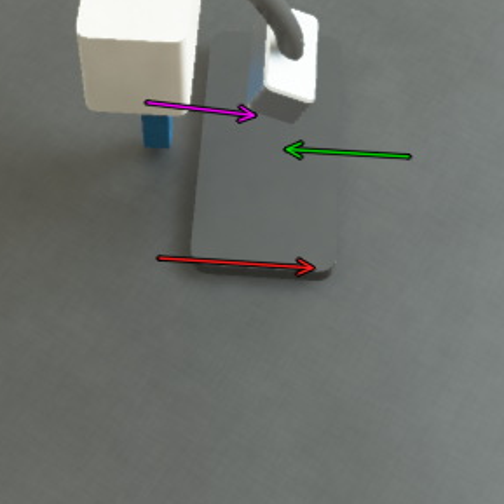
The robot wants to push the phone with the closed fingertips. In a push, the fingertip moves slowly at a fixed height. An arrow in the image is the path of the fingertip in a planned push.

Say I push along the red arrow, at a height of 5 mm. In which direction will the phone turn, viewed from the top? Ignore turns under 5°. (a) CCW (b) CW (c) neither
a
